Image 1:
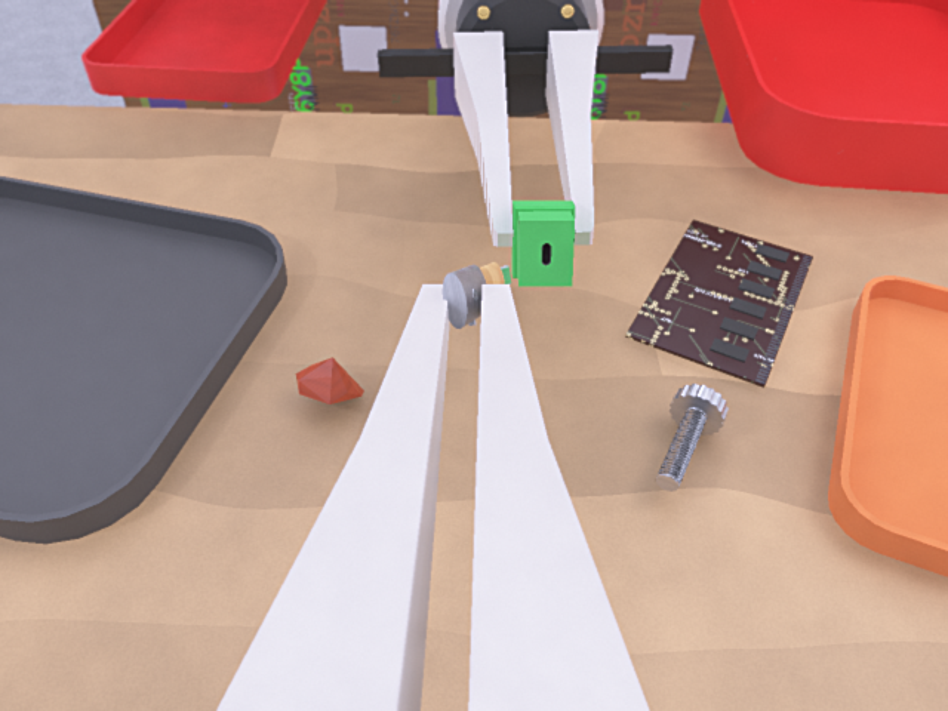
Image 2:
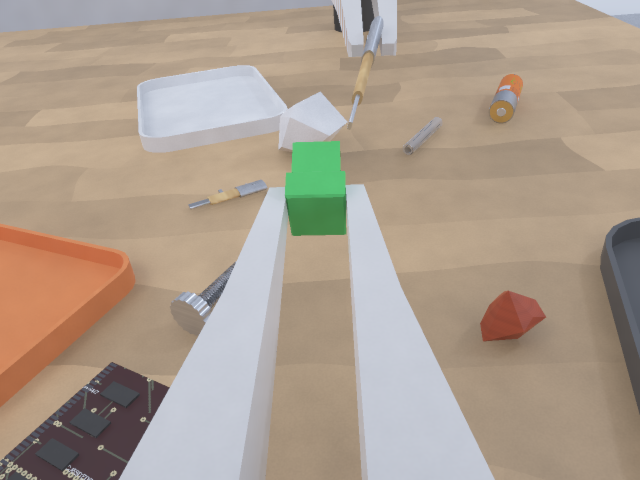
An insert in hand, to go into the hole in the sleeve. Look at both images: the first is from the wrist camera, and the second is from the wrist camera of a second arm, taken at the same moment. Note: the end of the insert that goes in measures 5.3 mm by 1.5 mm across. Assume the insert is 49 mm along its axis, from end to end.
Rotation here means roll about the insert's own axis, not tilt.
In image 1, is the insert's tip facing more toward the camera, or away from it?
away
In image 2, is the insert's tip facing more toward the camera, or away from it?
toward
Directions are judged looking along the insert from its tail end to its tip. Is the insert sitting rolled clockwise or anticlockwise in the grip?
anticlockwise
